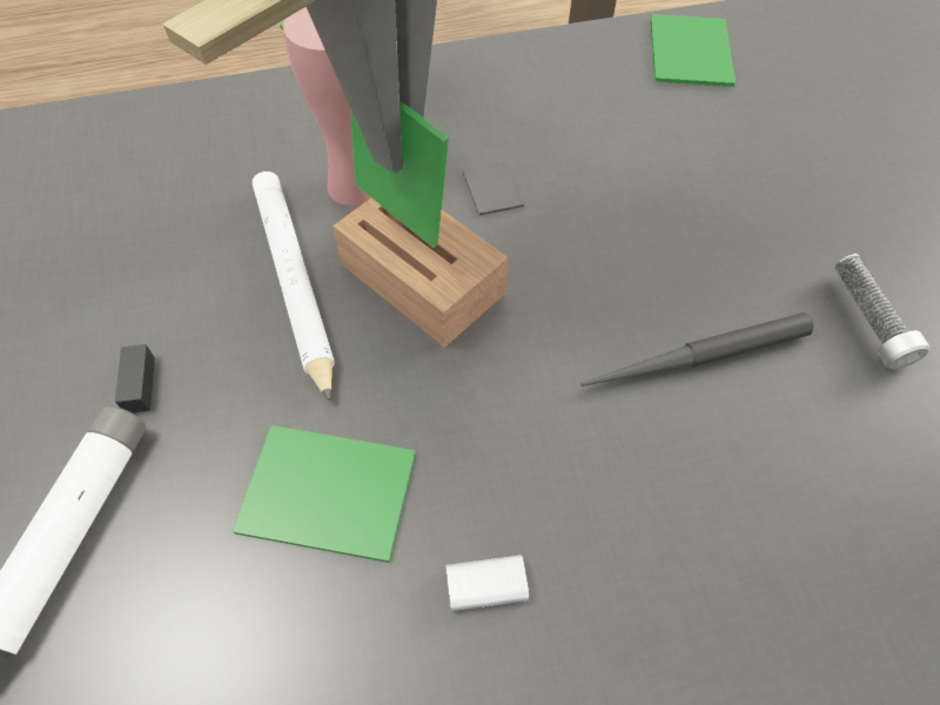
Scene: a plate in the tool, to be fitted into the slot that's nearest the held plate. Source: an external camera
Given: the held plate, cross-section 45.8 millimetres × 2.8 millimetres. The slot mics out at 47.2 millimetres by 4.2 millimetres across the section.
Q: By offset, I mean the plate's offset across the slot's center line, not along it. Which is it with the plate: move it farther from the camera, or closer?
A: Move it closer to the camera, 1 mm.
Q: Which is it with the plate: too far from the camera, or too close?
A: Too far from the camera, 1 mm.
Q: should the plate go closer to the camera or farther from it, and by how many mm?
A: closer to the camera, 1 mm
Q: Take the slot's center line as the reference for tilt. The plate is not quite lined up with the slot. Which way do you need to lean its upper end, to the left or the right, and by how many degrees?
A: To the left, 4°
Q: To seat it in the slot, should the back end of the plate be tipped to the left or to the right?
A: left
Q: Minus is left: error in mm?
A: 1 mm
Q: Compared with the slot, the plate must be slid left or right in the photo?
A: Left
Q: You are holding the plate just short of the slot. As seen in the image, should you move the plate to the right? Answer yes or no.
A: No
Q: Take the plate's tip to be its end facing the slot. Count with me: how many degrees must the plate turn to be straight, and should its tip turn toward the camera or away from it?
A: 5 degrees, toward the camera.
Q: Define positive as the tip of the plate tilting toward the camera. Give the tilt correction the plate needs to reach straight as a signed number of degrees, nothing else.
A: 5
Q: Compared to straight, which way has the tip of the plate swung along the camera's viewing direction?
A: Away from the camera
